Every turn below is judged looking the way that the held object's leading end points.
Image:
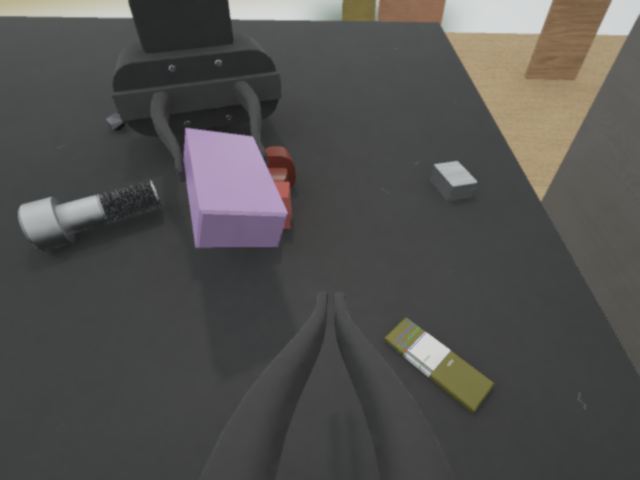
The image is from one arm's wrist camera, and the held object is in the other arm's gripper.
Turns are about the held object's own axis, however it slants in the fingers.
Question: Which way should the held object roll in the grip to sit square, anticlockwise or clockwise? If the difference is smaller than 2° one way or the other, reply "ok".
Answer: Clockwise
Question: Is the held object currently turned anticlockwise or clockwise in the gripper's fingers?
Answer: Anticlockwise
